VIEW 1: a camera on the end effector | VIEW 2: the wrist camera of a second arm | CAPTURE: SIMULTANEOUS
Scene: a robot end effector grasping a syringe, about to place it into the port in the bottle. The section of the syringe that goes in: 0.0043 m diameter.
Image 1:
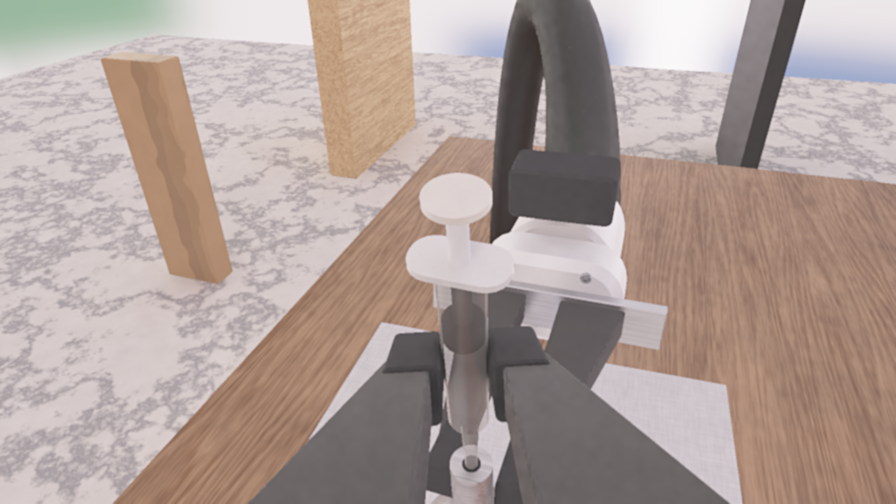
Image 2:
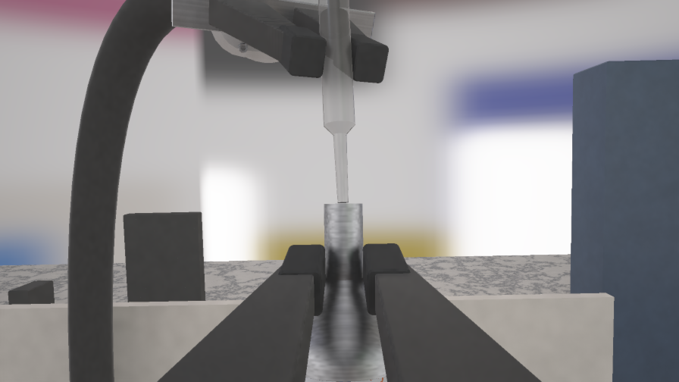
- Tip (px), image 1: (471, 463)
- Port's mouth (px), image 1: (471, 463)
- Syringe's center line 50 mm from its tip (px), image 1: (464, 352)
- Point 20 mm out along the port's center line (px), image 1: (469, 418)
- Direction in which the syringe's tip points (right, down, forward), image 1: [0.06, 0.72, 0.69]
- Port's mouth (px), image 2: (343, 203)
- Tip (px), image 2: (343, 202)
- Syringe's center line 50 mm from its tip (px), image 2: (335, 47)
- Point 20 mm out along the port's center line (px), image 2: (342, 138)
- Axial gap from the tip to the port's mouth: 0.3 mm
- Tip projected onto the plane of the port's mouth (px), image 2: (343, 203)
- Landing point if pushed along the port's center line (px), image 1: (471, 464)

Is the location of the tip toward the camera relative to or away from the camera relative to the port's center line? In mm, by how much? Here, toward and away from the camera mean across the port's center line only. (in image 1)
Toward, 0.1 mm

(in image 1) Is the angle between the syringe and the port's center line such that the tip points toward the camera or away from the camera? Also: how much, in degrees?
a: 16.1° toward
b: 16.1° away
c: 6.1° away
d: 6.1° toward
c

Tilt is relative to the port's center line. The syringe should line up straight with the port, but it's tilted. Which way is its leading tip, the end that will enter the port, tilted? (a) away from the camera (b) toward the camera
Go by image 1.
a
